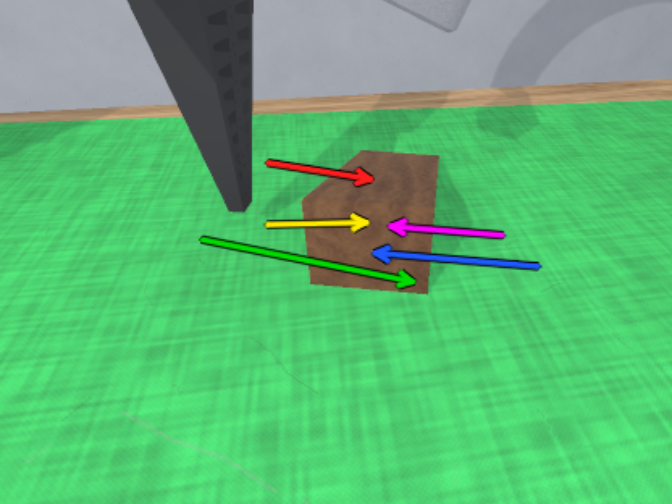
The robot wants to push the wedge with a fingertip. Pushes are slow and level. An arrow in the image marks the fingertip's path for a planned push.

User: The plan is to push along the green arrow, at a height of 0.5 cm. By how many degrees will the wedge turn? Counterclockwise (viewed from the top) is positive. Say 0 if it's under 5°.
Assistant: 37
